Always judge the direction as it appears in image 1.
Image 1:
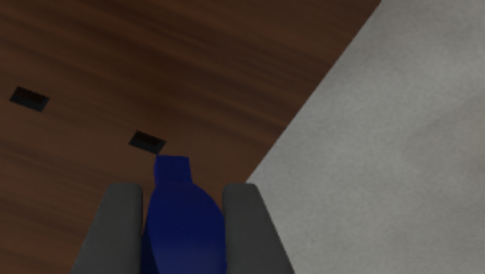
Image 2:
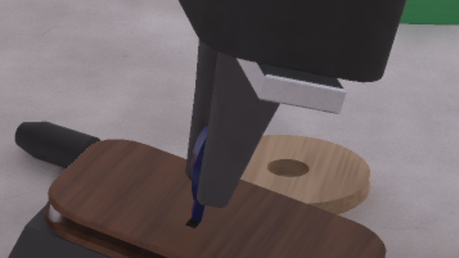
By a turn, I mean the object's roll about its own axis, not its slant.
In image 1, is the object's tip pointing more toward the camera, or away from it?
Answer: Away
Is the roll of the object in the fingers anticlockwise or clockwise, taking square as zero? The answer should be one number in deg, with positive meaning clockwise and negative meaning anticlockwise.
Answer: 10
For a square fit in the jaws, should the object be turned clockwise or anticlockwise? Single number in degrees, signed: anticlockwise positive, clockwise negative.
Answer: 10
